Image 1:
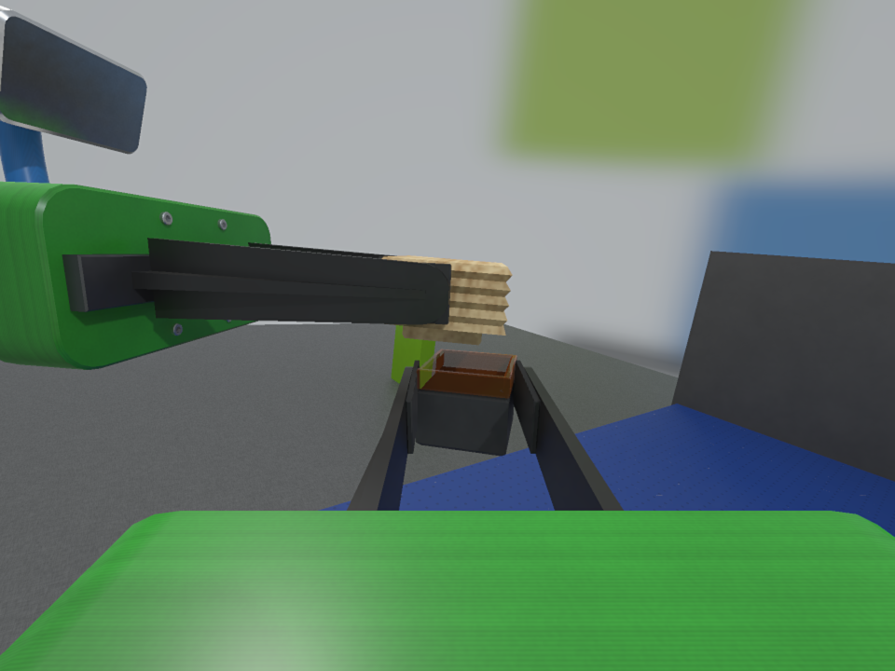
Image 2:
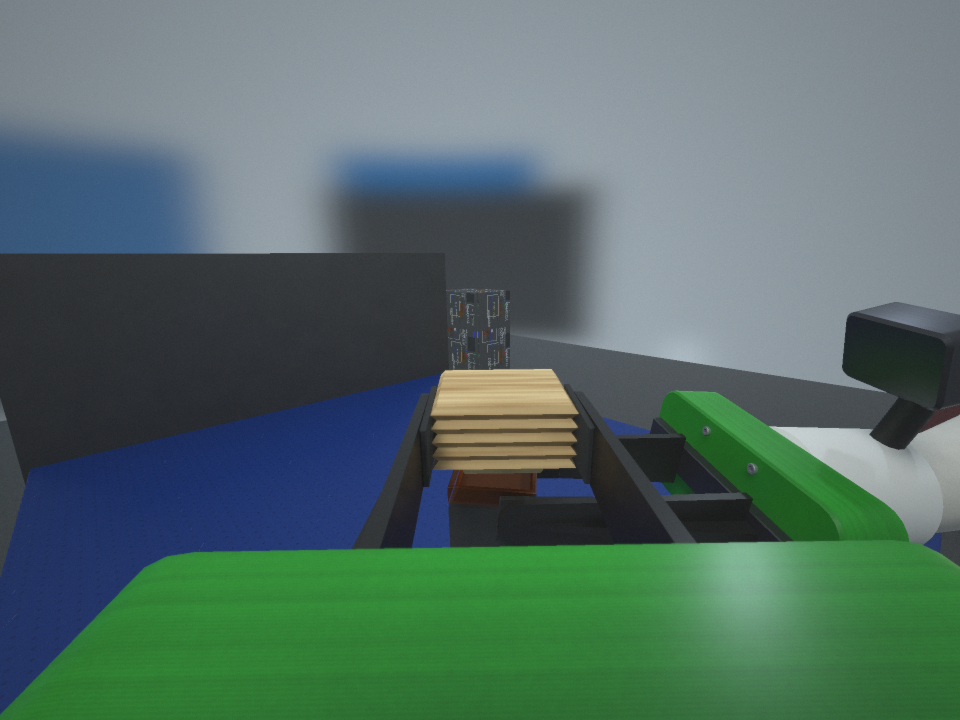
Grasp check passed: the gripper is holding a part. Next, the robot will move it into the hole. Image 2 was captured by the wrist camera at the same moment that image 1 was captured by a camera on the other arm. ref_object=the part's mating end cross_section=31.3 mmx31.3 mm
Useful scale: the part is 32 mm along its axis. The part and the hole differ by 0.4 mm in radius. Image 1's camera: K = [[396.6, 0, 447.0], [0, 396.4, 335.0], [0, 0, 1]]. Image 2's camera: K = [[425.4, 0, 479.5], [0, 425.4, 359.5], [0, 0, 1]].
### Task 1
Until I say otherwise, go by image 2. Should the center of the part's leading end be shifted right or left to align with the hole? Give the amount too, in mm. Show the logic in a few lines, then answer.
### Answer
Leading end at [500, 455], hole at [495, 465]
Gap along the axis ≈ 12.3 mm
Pushed straight in, it lands at [500, 479]
Its miss has a component of 4.9 px right
Scale that way ≈ 2.22 px/mm
Offset = 4.9 / 2.22 = 2.2 mm
Final answer: 2.2 mm left

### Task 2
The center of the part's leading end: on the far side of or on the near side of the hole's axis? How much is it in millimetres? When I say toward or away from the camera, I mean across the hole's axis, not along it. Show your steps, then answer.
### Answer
Image 2: leading end at [500, 455], hole at [495, 465]
Image 1: leading end at [445, 334], hole at [470, 361]
Let g be the gap along the axis, d the offset away from image 2's camera, and s the offset to the right in image 2
s ≈ 2.2 mm
In image 2 it looks 4.2 mm out along the axis: 0.84 g + 0.54 d = 4.2
In image 1 it looks -11.5 mm across the axis (right is positive): 1.0 d - 0.07 s = -11.5
Solving: g = 12.3 mm, d = -11.3 mm
Final answer: 11.3 mm to the near side

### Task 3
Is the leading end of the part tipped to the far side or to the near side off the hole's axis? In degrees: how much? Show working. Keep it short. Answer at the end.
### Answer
Leading end at [500, 455]
30 mm back along its center line: [500, 388]
If it were straight, that would be at [500, 390]
The difference has a component of 1.6 px to the far side
At about 0.95 px/mm, that's 1.6 / 0.95 = 1.7 mm
Its back end leans asin(1.7 / 30) = 3° that way, so its leading end points to the near side
Final answer: 3° to the near side

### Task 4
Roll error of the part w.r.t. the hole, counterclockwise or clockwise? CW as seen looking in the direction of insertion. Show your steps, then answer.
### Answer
Across its leading end, its midline runs from [466, 455] to [535, 454]
Matched to the hole, that would run from [466, 453] to [535, 457]
So it's rolled about 8° counterclockwise
Final answer: counterclockwise
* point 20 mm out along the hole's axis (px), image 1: [472, 316]
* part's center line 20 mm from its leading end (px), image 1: [448, 287]
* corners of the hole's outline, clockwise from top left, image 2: [467, 445], [531, 449], [529, 488], [454, 483]
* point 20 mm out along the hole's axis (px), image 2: [495, 426]
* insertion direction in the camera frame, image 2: [0.02, 0.95, 0.32]
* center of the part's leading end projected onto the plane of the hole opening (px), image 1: [444, 361]

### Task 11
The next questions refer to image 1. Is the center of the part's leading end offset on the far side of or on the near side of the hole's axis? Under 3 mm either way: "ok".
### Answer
ok

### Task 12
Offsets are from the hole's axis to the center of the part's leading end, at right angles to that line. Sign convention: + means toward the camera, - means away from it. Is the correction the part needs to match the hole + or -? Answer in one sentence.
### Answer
The correction is -.
